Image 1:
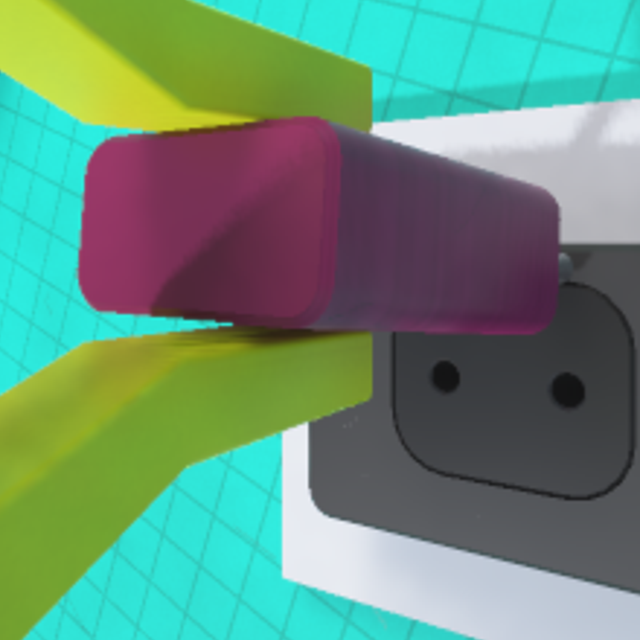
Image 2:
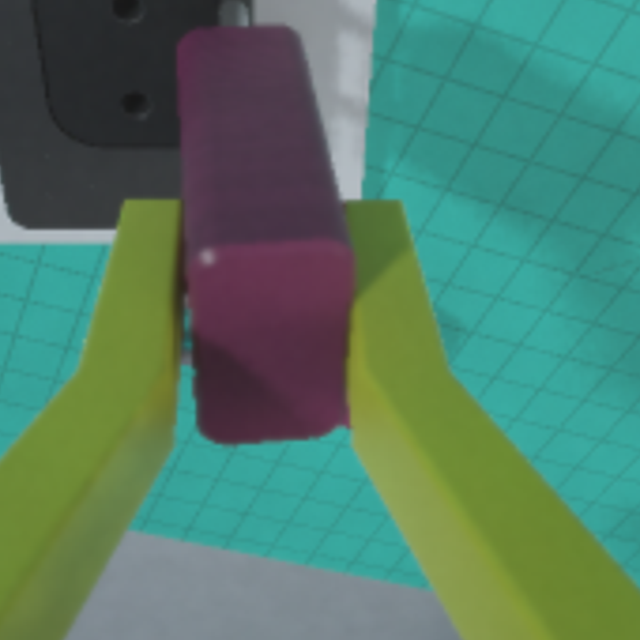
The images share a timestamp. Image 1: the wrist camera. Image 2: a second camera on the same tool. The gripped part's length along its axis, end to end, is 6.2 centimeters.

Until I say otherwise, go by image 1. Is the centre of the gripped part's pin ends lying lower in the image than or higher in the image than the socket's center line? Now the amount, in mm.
higher, 16.6 mm

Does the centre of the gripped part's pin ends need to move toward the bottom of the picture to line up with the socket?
yes

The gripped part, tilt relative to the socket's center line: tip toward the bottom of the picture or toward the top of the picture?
down

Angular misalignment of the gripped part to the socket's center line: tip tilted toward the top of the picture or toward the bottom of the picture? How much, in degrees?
down, 5 degrees

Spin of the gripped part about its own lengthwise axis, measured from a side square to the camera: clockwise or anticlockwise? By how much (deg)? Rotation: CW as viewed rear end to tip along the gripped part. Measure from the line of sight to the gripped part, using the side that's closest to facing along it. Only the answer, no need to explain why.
anticlockwise, 6 degrees
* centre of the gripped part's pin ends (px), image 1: [494, 266]
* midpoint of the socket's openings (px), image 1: [502, 383]
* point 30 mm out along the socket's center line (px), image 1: [389, 414]
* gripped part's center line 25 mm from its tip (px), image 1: [401, 252]
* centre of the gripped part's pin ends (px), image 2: [233, 61]
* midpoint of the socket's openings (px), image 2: [131, 58]
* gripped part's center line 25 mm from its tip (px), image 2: [246, 155]
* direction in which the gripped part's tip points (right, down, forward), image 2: [-0.09, -0.58, 0.81]
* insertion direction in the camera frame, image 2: [0.00, -0.59, 0.81]
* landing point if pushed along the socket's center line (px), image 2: [234, 56]
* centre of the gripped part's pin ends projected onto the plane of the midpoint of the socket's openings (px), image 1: [499, 266]
